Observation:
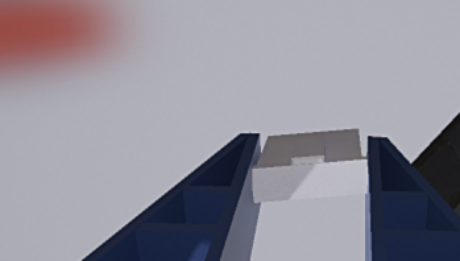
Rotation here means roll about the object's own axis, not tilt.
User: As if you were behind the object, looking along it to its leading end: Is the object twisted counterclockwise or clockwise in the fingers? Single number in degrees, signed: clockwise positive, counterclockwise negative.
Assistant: -6
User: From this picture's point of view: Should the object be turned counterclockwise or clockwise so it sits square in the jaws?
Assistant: clockwise
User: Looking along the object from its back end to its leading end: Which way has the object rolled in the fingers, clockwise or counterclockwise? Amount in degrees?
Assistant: counterclockwise, 6°
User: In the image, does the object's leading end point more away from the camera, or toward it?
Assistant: away
